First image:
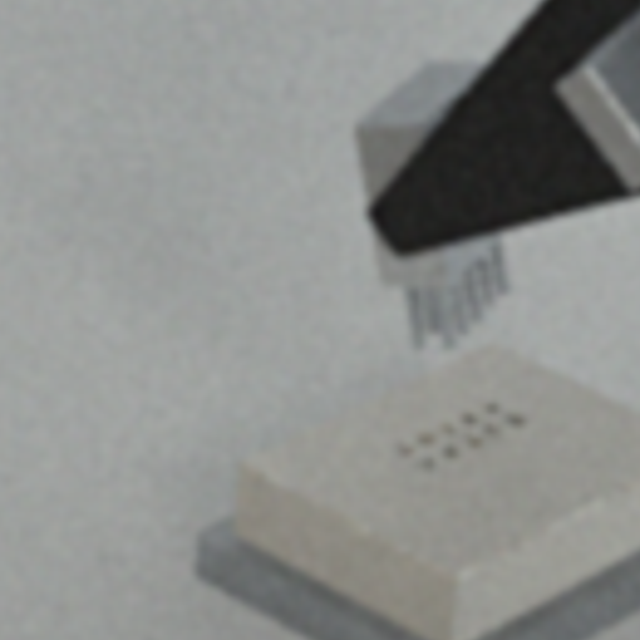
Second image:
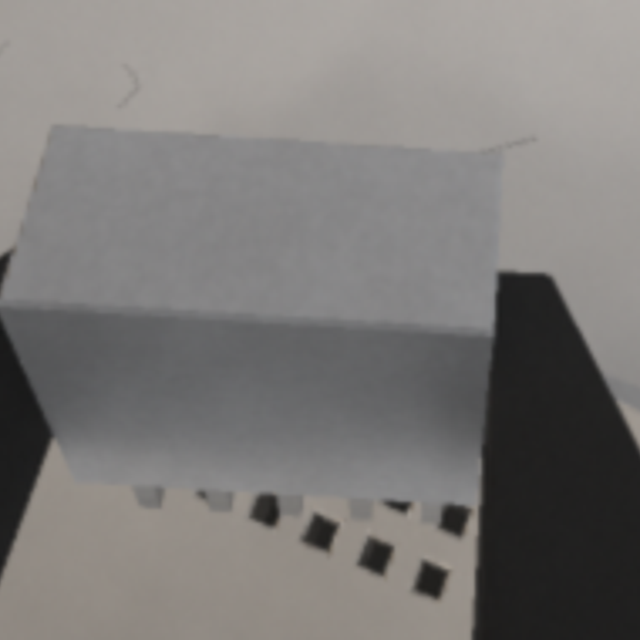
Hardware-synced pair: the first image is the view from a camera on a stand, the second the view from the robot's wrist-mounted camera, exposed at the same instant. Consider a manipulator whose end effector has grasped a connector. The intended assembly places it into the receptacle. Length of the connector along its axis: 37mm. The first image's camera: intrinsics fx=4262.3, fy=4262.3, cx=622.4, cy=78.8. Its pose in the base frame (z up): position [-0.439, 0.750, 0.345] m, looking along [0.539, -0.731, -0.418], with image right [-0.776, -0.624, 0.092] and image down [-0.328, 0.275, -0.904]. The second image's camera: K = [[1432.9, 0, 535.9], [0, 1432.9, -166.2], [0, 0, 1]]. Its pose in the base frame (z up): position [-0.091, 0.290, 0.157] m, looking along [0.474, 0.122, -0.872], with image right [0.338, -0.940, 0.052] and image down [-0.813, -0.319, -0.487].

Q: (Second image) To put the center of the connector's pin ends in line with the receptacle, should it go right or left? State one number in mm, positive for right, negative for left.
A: +1

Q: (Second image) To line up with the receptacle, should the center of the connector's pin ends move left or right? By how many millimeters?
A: 1 mm right

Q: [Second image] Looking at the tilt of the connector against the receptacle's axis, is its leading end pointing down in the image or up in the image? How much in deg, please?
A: 14.6° down

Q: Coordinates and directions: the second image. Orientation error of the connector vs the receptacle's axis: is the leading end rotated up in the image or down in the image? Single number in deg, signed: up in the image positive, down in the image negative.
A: -14.6

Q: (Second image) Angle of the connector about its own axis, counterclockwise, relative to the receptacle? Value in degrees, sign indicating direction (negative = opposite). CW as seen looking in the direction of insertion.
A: +18.0

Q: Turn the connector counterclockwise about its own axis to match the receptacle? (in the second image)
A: No

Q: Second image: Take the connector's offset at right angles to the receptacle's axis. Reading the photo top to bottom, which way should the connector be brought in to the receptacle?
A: Toward the bottom

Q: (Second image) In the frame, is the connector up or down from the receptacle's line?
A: It's up from the line in the frame.
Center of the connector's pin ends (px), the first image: (462, 319)
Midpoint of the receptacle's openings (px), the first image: (459, 434)
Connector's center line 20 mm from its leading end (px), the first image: (442, 197)
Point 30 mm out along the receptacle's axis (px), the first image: (475, 260)
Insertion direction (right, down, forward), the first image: [-0.09, 0.90, 0.42]
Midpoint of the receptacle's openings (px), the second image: (333, 501)
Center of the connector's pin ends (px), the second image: (297, 469)
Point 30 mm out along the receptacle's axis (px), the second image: (302, 465)
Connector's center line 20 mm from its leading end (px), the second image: (281, 353)
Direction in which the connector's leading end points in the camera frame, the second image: [-0.07, 0.69, 0.72]
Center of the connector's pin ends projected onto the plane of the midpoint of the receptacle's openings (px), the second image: (319, 493)
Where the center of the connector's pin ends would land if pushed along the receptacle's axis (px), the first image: (452, 437)
